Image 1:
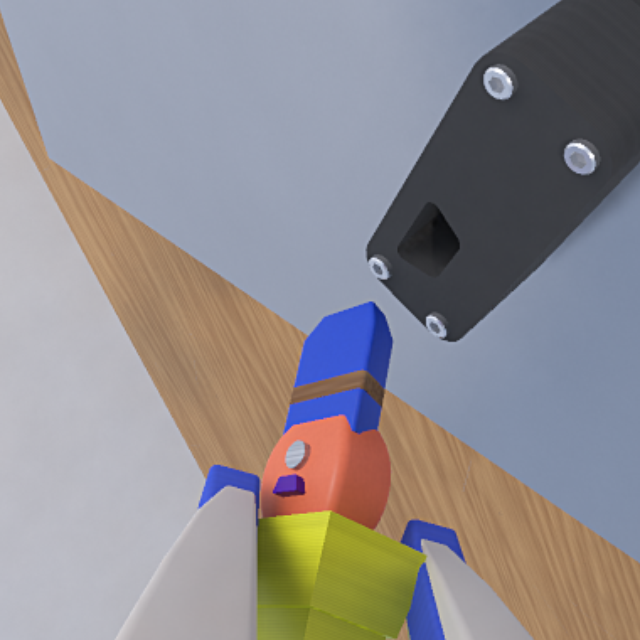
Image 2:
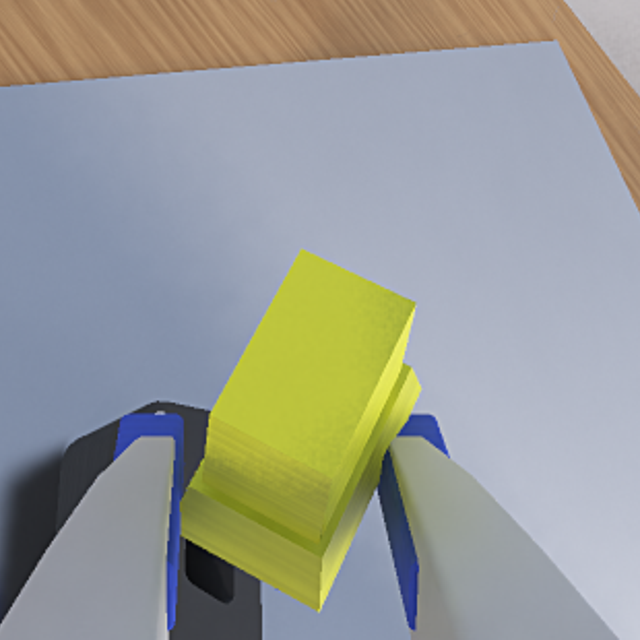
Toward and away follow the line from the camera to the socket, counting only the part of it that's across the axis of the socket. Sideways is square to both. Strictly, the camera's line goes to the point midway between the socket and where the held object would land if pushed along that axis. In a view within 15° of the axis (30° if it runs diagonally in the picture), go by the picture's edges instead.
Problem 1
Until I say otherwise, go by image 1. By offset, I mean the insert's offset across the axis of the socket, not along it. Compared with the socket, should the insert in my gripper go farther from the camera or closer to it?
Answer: It should go farther from the camera.

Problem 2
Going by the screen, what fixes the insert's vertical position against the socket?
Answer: Bring it higher

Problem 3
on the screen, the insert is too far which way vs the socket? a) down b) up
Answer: a

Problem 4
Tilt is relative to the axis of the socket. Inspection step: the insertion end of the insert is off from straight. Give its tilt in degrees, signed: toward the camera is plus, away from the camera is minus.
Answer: -4°

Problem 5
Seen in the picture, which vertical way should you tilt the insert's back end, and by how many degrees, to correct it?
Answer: Up, 34°

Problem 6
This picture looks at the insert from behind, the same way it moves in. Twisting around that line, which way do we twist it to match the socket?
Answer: Counterclockwise.

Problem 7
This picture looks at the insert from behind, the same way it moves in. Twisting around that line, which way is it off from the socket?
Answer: Clockwise.

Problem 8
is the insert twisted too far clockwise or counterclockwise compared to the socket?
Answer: clockwise
